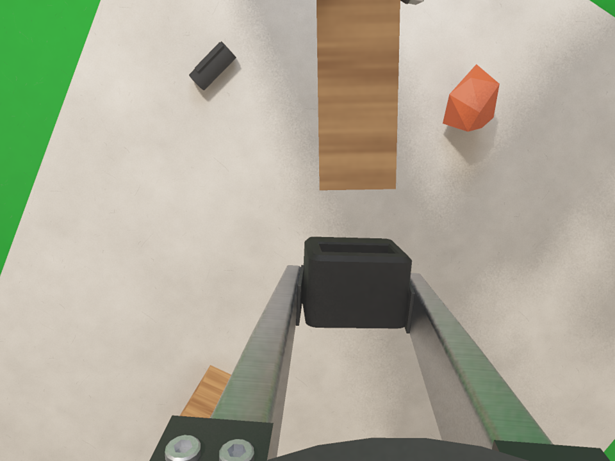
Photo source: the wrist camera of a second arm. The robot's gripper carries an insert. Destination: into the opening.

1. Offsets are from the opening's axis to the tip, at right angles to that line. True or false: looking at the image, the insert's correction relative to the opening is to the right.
True

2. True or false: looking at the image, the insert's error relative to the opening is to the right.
False

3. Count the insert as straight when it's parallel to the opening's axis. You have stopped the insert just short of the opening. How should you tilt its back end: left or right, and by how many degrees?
Right, 3.7°

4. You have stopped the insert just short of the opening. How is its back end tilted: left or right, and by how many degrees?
Left, 3.7°

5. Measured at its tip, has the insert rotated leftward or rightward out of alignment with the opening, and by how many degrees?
Rightward, 3.7°

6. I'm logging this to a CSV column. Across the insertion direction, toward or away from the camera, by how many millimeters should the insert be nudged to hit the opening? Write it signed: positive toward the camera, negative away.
2.1

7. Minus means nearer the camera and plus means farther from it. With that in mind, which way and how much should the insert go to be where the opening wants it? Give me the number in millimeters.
-2.1 mm

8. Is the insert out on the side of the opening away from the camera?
Yes
